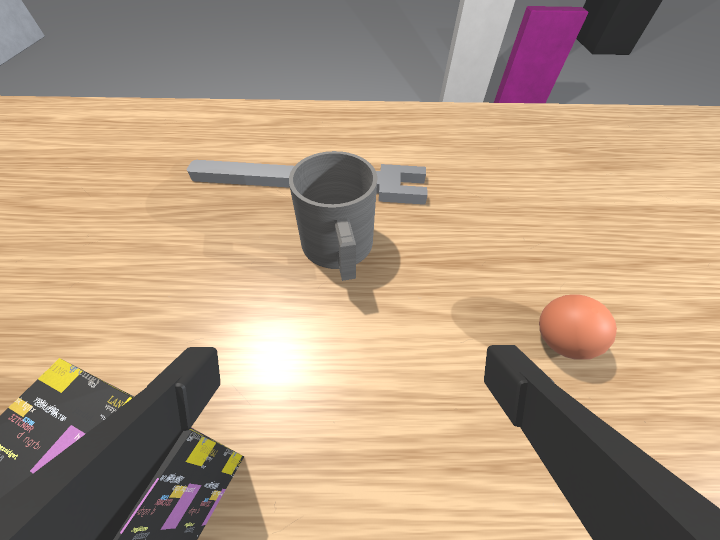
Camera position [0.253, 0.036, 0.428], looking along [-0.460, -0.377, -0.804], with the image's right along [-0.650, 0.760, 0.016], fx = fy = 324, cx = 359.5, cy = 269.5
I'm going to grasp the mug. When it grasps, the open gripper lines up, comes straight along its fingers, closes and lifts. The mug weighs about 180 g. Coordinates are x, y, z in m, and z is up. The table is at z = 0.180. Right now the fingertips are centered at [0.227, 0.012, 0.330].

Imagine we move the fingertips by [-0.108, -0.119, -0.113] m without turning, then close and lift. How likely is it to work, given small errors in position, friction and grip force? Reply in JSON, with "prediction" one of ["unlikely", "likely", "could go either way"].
{"prediction": "could go either way"}

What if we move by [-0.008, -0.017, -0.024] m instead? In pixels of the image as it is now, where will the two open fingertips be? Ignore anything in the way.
[231, 345] and [436, 344]

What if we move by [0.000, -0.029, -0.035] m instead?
[206, 351] and [397, 350]
